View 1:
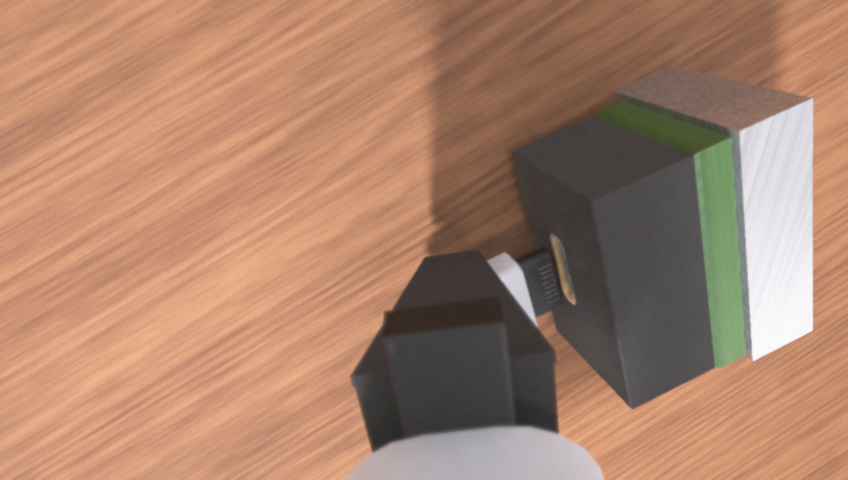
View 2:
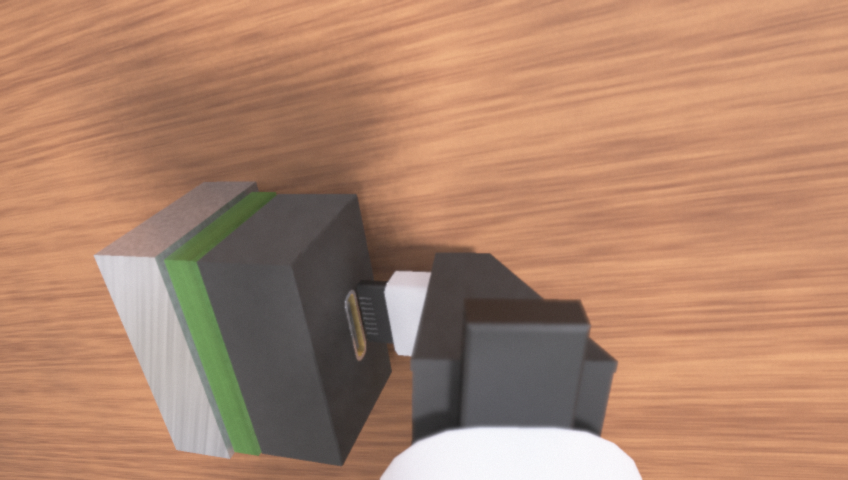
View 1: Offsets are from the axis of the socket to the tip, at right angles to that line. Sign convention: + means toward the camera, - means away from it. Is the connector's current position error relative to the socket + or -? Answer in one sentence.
The error is -.

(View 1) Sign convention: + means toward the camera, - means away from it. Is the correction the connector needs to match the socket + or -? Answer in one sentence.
The correction is +.

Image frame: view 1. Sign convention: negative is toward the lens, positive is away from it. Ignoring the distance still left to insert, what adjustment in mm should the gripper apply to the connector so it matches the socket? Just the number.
-4.2
